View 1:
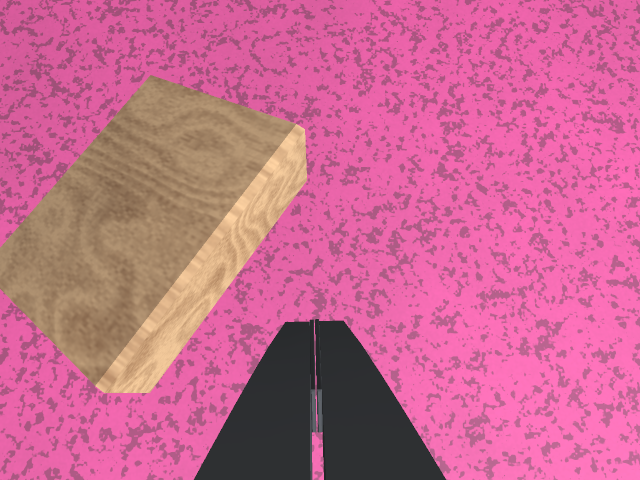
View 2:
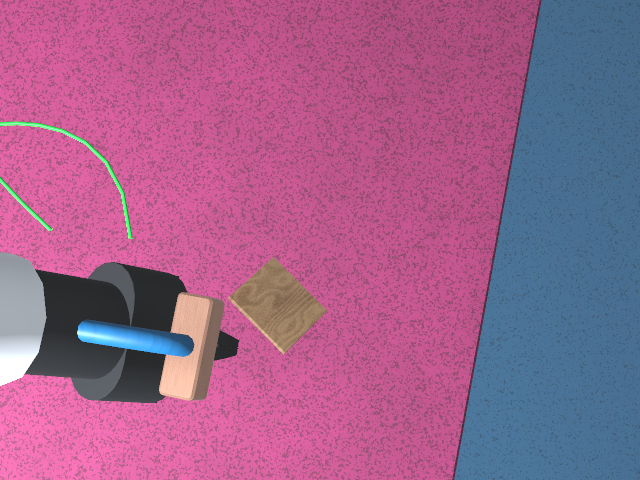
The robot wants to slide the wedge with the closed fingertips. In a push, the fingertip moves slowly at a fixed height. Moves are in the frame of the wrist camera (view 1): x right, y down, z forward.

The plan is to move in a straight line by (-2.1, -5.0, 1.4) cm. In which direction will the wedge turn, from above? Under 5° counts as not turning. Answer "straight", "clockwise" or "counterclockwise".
counterclockwise
